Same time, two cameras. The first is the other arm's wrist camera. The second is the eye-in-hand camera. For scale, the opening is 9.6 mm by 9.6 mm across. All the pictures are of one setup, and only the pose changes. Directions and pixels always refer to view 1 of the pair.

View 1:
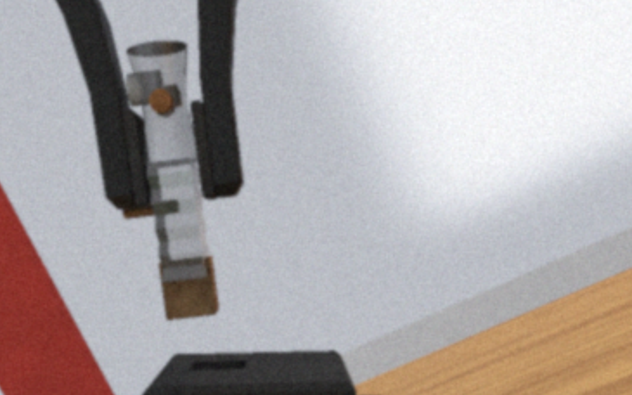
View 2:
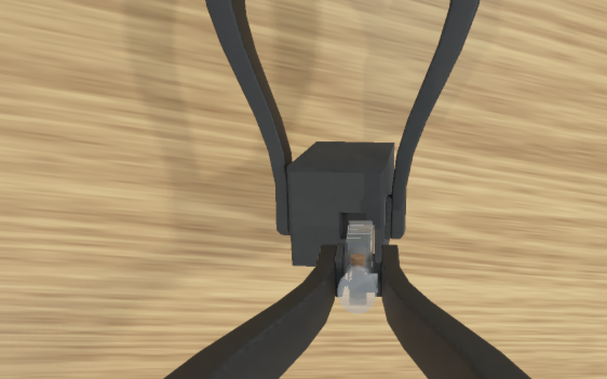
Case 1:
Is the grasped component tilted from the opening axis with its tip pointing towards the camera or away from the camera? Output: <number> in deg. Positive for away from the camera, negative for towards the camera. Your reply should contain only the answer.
-1

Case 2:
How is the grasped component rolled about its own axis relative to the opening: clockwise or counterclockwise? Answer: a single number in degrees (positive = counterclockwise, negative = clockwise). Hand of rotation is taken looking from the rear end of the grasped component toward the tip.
+1

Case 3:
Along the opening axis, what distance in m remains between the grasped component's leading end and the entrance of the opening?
0.009 m

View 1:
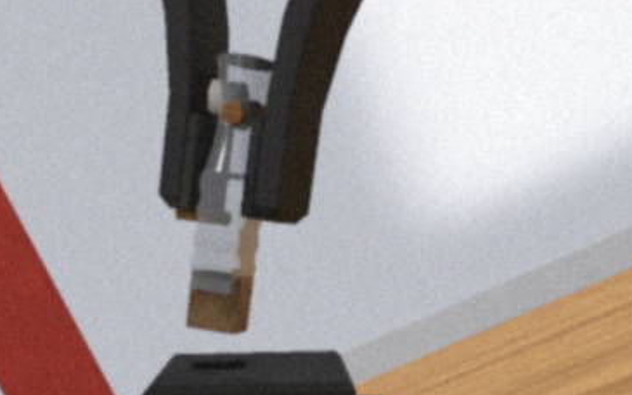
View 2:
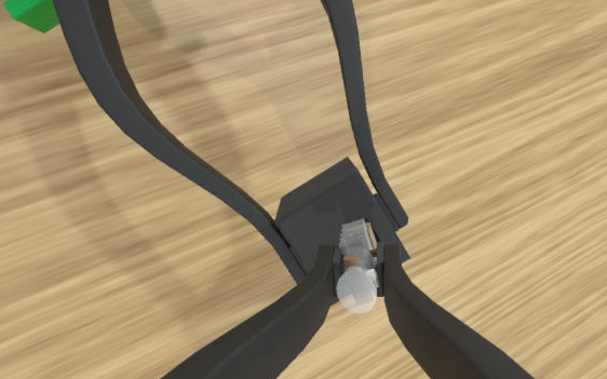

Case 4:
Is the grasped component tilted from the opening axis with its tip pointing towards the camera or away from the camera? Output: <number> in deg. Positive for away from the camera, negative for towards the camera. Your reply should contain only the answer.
-1

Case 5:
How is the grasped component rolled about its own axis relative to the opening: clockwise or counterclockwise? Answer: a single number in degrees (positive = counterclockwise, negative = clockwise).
-12

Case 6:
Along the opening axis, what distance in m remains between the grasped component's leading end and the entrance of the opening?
0.006 m

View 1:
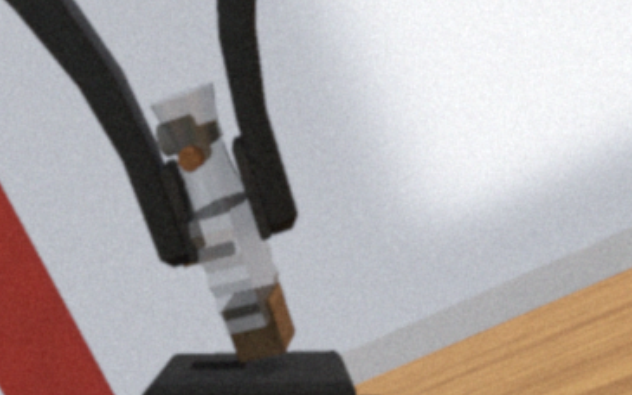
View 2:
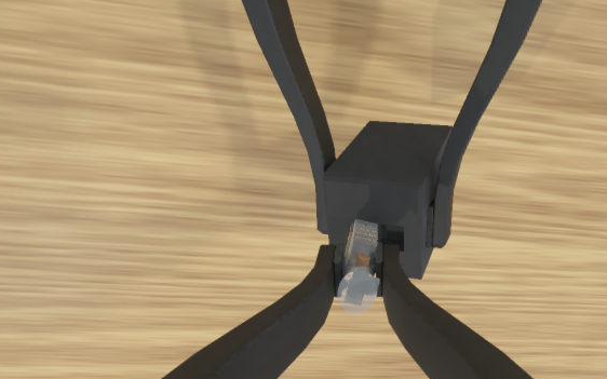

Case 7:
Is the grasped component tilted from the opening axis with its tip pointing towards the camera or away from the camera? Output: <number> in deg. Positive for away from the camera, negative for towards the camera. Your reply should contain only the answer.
+11

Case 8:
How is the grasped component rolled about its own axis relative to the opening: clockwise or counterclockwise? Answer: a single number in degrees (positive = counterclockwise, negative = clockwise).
-14

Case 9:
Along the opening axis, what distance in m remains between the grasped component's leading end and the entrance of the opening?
0.003 m
